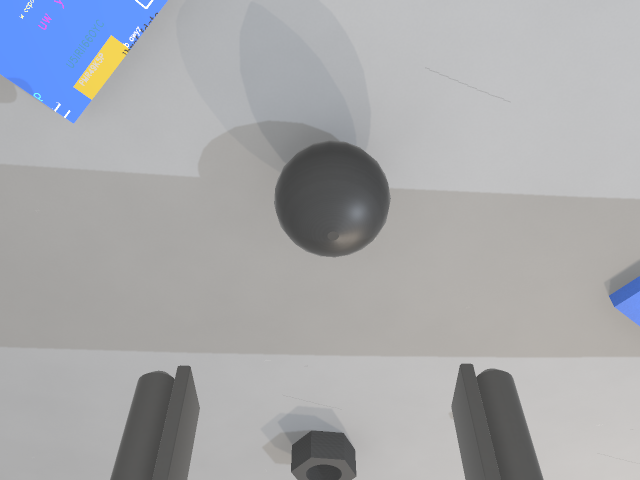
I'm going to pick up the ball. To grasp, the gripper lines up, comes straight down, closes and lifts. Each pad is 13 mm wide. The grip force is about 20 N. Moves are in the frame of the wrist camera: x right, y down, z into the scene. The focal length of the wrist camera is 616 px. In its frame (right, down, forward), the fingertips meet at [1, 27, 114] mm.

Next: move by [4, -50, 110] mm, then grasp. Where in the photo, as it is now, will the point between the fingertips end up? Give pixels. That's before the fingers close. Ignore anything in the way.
[333, 176]

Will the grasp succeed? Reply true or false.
true

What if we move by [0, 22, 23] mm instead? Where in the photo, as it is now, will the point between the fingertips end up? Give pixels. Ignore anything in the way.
[324, 458]

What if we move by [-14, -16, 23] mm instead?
[259, 288]

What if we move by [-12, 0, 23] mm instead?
[269, 361]

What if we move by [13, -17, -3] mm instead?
[397, 294]
